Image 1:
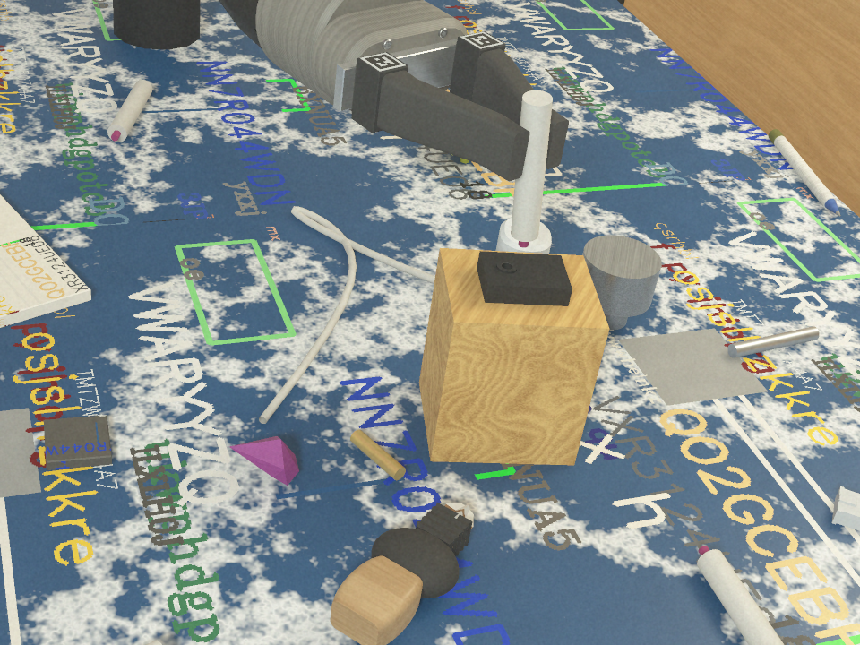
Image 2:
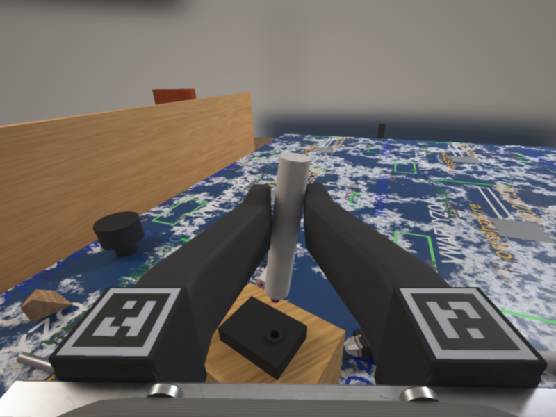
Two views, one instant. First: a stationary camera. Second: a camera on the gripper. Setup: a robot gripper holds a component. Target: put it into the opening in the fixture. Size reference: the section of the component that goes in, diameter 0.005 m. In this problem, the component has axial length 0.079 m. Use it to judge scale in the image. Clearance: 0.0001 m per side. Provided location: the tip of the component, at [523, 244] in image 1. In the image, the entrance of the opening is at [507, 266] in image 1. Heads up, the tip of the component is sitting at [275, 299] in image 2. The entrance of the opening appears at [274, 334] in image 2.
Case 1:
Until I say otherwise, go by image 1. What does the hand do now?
Tilt the component's back end 4.7 degrees right and 6.1 degrees to the far side, pivoting on its leading end. Move the component 5.7 mm left and 5.8 mm to the far side. Then slide it straight in.
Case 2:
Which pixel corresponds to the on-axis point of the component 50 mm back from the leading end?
[532, 154]
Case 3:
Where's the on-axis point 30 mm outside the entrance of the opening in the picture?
[517, 212]
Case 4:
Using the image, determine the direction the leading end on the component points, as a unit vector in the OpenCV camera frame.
[-0.03, 0.75, 0.66]
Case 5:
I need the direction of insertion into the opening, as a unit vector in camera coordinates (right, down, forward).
[-0.13, 0.81, 0.58]
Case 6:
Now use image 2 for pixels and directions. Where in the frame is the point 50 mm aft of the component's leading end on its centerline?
[286, 218]
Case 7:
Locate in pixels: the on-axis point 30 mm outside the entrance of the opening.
[272, 292]
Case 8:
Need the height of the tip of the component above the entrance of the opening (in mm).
16.9 mm
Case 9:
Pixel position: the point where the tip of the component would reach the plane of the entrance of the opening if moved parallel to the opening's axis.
[276, 321]
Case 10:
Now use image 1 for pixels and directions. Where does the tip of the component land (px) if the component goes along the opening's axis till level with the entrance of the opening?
[517, 274]
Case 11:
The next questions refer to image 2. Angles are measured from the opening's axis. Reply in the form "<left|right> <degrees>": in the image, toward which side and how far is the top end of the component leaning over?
right 7.7
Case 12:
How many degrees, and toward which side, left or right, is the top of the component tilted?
7.7 degrees, right
